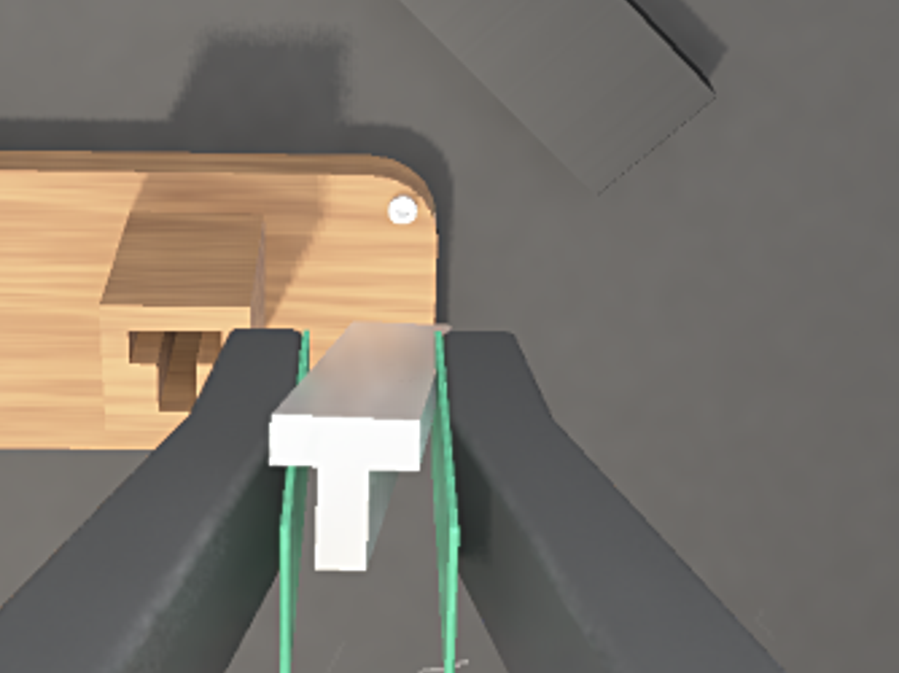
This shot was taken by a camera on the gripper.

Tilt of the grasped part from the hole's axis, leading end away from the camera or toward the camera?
Away
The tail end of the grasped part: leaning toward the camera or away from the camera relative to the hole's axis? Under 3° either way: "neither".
Toward
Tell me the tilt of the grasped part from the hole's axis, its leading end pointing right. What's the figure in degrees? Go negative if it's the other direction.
+7
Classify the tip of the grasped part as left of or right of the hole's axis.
Right
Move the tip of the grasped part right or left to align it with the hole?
Left
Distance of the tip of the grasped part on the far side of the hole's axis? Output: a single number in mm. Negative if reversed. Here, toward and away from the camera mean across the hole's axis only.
-24.9
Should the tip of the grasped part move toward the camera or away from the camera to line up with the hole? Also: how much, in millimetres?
24.9 mm away
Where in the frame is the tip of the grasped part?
[400, 372]
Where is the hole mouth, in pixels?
[176, 371]
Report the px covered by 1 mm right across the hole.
7.2
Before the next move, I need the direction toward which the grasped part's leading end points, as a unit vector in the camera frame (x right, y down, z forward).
[0.07, 0.07, 1.00]
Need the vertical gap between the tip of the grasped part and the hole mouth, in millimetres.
34.0
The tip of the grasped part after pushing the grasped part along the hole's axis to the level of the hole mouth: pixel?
[398, 235]
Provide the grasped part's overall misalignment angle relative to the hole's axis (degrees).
25
